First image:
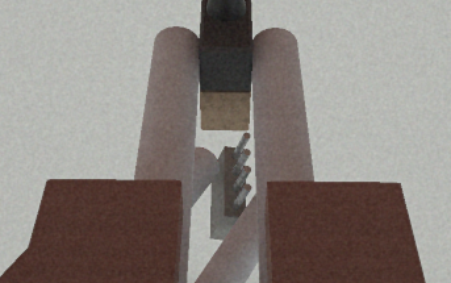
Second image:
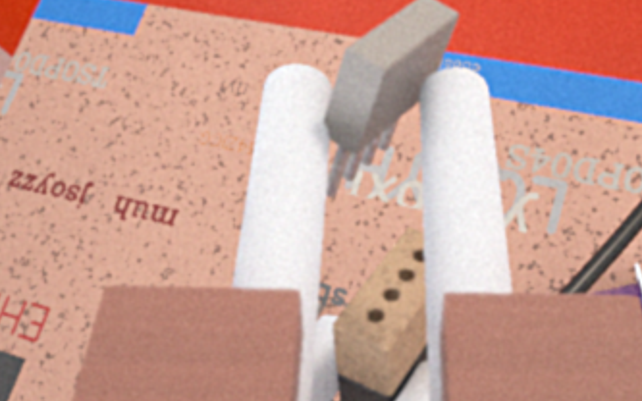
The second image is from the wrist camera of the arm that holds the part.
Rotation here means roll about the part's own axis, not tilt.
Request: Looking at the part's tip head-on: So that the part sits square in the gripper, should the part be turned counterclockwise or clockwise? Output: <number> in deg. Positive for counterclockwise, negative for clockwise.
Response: -31
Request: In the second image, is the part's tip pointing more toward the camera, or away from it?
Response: away
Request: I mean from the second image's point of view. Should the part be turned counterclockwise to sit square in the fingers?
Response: yes
